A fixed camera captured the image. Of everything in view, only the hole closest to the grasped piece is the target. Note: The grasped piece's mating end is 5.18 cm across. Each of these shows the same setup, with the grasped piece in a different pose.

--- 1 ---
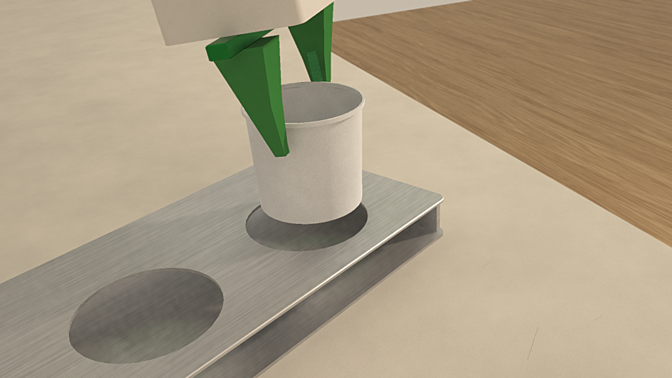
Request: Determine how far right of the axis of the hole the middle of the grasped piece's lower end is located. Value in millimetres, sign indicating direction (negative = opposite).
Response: 3

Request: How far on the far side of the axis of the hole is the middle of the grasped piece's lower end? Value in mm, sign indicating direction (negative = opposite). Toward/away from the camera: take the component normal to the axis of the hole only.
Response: 5

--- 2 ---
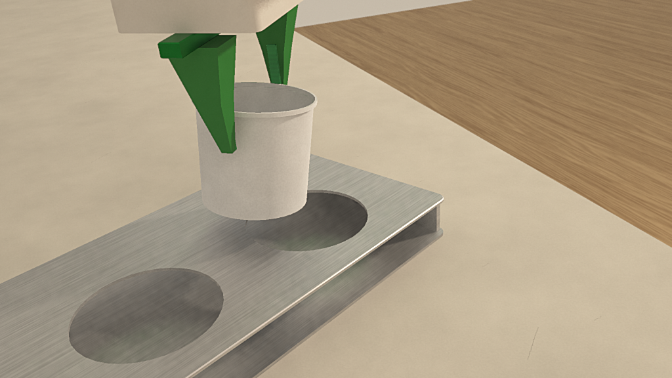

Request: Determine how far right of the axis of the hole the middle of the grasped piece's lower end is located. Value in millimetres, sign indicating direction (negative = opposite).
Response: -25

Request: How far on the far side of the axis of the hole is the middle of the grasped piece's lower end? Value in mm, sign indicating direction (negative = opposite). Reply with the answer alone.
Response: 4

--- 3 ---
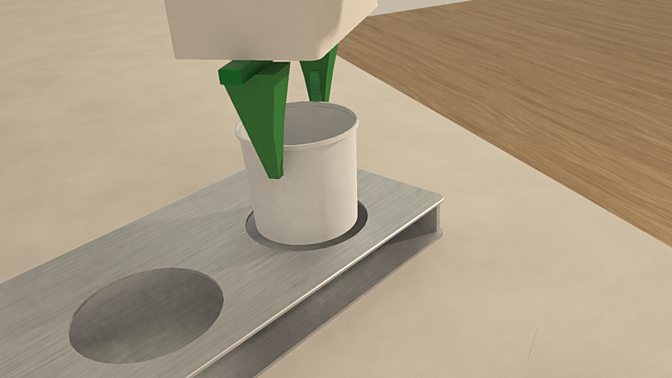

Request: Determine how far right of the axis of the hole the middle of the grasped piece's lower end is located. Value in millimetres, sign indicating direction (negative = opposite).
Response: 0

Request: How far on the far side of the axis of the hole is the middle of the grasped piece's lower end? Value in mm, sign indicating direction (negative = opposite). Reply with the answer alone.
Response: 0

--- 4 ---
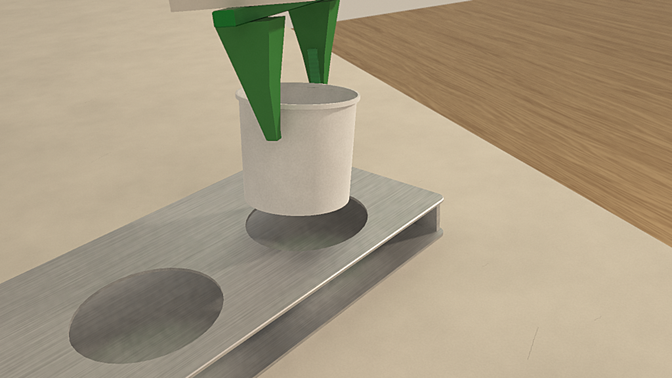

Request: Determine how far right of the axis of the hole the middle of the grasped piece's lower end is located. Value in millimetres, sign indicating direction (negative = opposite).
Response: -4

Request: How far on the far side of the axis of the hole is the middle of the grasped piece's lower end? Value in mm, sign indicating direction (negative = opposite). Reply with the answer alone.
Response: -2
